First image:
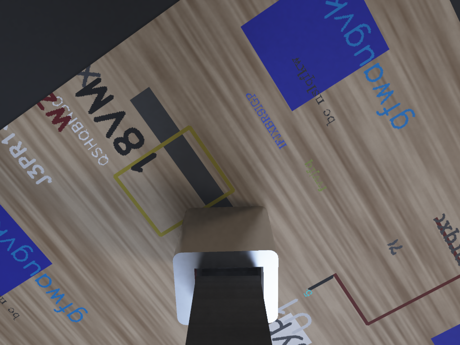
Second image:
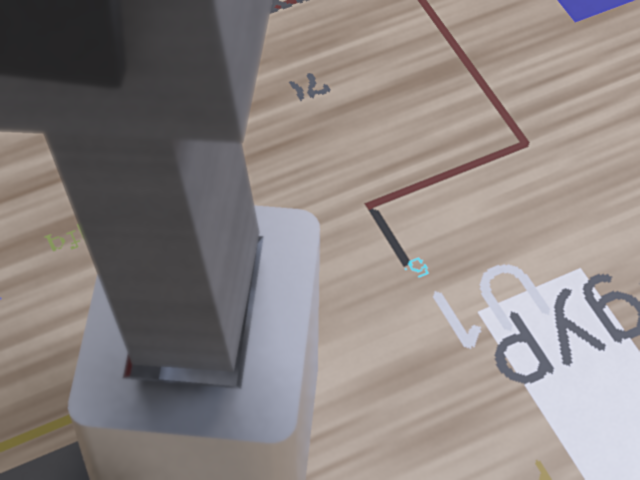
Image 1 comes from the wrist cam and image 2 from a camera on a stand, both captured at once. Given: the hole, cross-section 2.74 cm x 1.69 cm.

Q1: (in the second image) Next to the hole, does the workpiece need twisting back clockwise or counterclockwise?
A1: counterclockwise
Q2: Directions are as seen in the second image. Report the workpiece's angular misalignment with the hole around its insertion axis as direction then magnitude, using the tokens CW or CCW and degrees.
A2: CW 2
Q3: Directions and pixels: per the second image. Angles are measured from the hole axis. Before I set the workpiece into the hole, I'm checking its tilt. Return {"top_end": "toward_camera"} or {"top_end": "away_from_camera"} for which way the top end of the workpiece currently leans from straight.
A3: {"top_end": "away_from_camera"}
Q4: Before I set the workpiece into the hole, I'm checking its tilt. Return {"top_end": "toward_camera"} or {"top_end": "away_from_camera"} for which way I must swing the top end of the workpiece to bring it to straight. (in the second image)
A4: {"top_end": "toward_camera"}
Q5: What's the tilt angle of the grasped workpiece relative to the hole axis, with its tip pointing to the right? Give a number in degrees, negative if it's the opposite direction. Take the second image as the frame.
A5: 5
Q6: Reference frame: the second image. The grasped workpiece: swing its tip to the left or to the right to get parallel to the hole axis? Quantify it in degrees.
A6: 5° left
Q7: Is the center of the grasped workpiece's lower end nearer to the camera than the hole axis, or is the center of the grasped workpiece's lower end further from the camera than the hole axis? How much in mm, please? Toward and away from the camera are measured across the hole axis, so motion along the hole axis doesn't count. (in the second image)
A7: 0.8 mm nearer
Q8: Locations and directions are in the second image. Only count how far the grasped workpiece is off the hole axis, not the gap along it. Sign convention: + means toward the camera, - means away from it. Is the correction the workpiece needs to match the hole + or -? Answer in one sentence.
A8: The correction is -.
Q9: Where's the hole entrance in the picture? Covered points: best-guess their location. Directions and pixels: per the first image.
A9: (229, 287)
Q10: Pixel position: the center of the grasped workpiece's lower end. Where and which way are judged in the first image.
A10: (227, 292)
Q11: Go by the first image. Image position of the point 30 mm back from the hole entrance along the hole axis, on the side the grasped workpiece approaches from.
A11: (229, 334)
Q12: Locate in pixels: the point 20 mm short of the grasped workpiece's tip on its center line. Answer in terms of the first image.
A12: (228, 318)
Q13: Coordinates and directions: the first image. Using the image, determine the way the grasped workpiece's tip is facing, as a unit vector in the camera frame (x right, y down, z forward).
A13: [-0.01, -0.21, 0.98]
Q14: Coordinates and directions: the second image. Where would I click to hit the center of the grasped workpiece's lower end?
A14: (198, 299)
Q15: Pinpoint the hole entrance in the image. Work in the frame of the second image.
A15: (195, 304)
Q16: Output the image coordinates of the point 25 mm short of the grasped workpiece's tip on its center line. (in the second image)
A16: (172, 206)
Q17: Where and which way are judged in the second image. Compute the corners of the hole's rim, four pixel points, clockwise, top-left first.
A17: (157, 231), (257, 240), (236, 383), (129, 373)
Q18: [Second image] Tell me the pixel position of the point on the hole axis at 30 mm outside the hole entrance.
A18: (181, 195)
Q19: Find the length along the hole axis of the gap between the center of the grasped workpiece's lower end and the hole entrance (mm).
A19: 2.8
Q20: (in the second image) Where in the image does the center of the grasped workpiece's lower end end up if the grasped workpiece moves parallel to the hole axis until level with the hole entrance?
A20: (199, 308)
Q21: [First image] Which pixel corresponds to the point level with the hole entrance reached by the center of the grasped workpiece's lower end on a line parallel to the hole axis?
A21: (228, 288)
